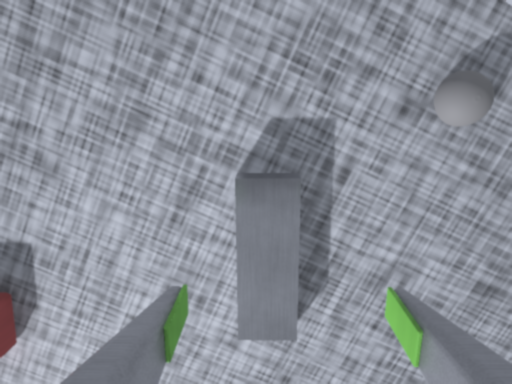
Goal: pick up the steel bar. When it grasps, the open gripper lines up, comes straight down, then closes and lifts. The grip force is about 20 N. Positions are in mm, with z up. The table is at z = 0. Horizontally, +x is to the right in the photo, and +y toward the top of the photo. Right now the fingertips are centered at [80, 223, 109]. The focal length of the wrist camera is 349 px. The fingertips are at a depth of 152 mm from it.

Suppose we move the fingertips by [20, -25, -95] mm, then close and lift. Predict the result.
A finger hits the steel bar on the way in.

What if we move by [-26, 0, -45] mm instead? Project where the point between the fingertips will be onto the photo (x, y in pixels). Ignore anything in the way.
[235, 256]

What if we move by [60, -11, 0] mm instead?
[423, 323]
